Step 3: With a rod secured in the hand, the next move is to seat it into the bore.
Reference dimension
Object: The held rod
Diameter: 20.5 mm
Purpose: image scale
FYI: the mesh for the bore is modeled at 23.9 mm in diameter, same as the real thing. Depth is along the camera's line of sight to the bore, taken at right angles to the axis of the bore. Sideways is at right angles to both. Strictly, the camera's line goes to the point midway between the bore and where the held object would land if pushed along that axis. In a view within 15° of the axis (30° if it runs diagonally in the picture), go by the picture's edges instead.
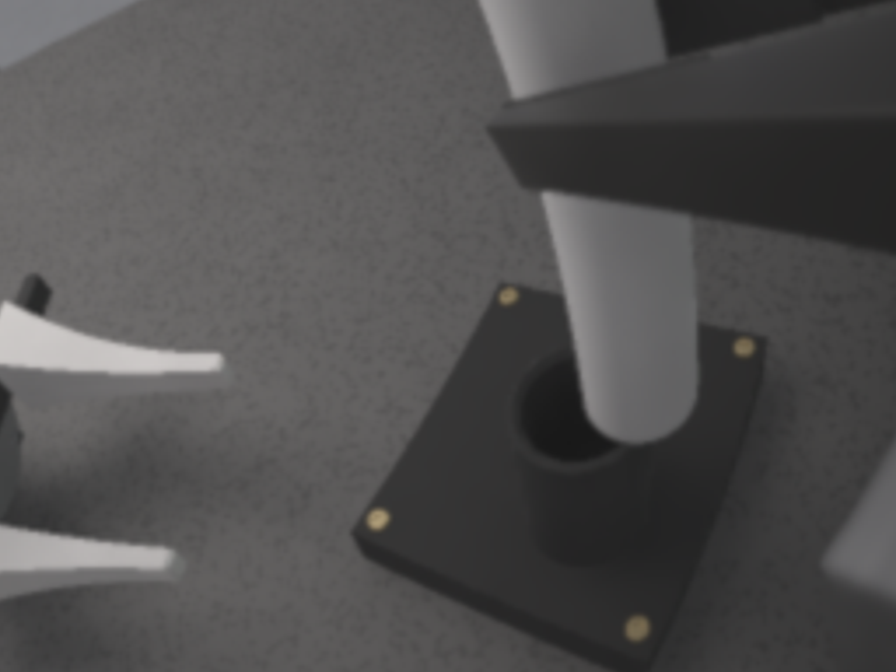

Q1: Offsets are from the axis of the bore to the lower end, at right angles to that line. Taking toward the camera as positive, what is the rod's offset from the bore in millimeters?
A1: 7 mm
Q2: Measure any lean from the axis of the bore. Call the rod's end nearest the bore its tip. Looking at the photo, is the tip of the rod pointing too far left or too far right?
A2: It's pointing too far right.
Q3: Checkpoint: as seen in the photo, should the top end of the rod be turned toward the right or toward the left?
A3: right
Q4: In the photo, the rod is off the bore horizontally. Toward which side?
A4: The right side
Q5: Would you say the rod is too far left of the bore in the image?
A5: No
